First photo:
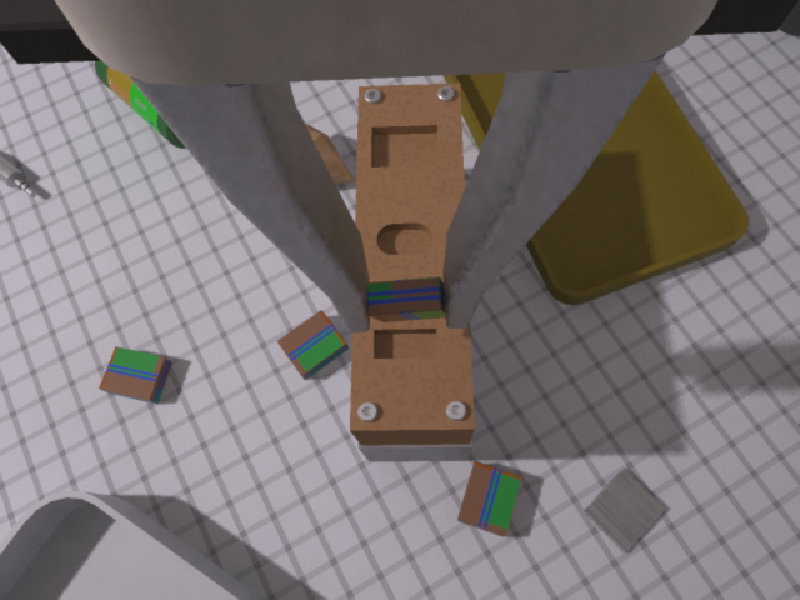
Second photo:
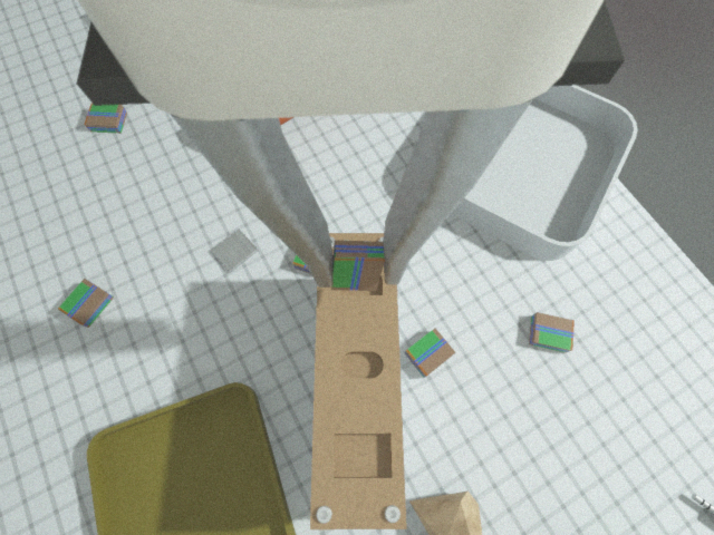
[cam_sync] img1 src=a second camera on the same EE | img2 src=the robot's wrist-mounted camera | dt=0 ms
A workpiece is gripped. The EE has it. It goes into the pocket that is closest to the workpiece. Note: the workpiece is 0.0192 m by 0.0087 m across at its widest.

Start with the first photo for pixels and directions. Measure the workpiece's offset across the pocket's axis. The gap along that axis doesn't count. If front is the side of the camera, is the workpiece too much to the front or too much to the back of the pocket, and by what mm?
Too much to the back, 4.9 mm.

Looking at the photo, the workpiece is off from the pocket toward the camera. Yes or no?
No

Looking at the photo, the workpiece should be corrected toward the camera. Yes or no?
Yes

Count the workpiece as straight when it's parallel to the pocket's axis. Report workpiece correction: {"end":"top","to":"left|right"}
{"end":"top","to":"right"}

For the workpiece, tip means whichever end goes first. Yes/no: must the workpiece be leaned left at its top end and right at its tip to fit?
no

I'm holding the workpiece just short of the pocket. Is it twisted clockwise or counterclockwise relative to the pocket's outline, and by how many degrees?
Counterclockwise, 2 degrees.

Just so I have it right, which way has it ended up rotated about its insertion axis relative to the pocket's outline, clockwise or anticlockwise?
Anticlockwise

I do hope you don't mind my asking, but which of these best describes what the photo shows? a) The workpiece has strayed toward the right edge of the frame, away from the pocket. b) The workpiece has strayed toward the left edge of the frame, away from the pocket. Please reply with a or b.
a

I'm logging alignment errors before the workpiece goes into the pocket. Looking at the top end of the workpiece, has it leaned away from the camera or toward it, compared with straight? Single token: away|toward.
toward
